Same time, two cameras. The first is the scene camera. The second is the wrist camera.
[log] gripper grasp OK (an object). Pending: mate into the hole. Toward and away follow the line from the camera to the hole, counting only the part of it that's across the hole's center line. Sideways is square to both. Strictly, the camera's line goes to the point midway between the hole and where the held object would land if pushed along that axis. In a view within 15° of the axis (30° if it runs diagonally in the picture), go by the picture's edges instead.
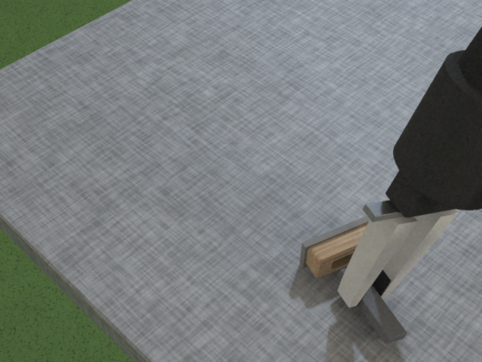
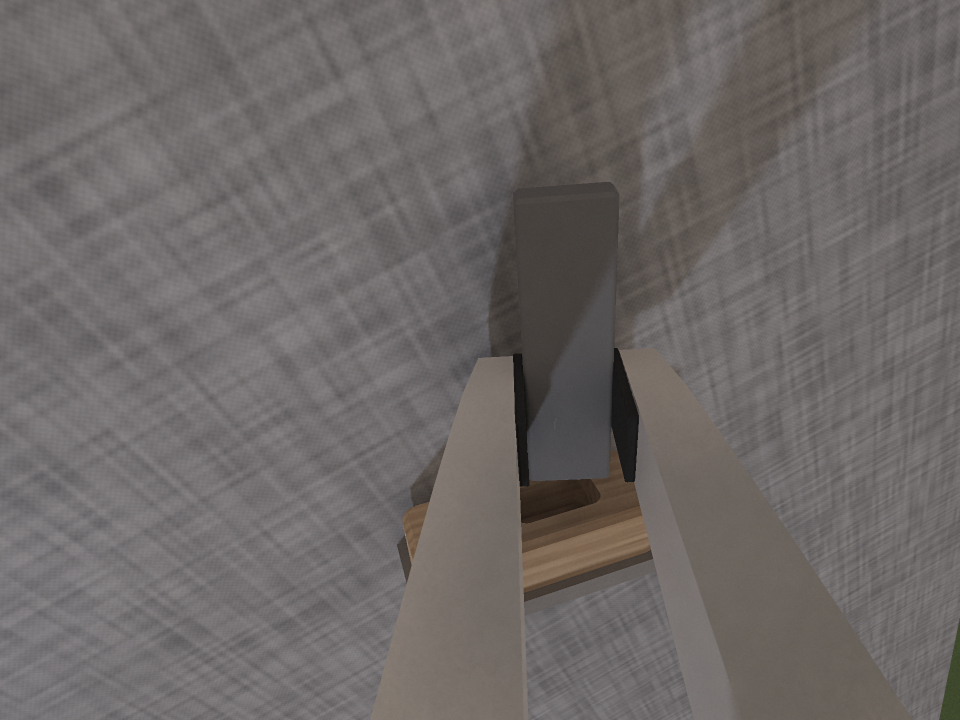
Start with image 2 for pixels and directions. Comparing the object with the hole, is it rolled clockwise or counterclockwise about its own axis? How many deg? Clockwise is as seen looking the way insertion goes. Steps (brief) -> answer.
Across its tip, its midline runs from x=532, y=472 to x=604, y=469
Matched to the hole, that would run from x=534, y=480 to x=600, y=461
So it's rolled about 19° clockwise
Answer: clockwise, 19°
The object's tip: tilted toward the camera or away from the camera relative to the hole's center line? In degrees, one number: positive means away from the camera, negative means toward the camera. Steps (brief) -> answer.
If it were straight, the object would be seen about 46° from end-on
It's seen about 48° from end-on
Its rear end leans 48 - 46 = 2° away from the camera, so its tip points toward the camera
Answer: -2
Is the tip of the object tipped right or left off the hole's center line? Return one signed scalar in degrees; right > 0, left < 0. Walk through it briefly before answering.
Tip at x=568, y=470
50 mm back along its center line: x=565, y=280
If it were straight, that would be at x=569, y=283
The difference has a component of 3.8 px left
At about 5.17 px/mm, that's 3.8 / 5.17 = 0.7 mm
Its rear end leans asin(0.7 / 50) = 1° that way, so its tip points right
Answer: 1
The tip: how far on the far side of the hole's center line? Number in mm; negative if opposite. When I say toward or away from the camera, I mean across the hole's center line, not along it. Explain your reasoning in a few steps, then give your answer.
Image 2: tip at x=568, y=470, hole at x=553, y=496
Image 1: tip at x=347, y=269, hole at x=343, y=261
Let g be the gap along the axis, d the offset away from image 2's camera, and s the offset to the right in image 2
s ≈ 3.7 mm
In image 2 it looks 6.1 mm out along the axis: 0.69 g + 0.73 d - 0.01 s = 6.1
In image 1 it looks -1.6 mm across the axis (right is positive): -0.77 d - 0.64 s = -1.6
Solving: g = 9.9 mm, d = -1.0 mm
Answer: -1.0
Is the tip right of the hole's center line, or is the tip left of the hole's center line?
right
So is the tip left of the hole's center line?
no
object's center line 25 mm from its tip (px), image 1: x=364, y=294
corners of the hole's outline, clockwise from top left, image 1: x=332, y=262, x=356, y=251, x=354, y=260, x=330, y=270
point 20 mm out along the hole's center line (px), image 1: x=357, y=279
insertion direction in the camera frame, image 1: [-0.45, -0.66, 0.60]
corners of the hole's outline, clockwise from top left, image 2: x=502, y=493, x=584, y=469, x=604, y=500, x=518, y=526
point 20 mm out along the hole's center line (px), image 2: x=552, y=436
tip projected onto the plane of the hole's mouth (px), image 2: x=568, y=500
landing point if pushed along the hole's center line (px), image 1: x=340, y=260
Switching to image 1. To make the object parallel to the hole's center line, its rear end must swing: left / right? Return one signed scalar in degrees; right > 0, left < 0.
1
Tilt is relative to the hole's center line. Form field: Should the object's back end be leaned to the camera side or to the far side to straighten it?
The back end should be leaned 2° to the camera side.
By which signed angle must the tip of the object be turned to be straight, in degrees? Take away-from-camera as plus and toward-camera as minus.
+2°
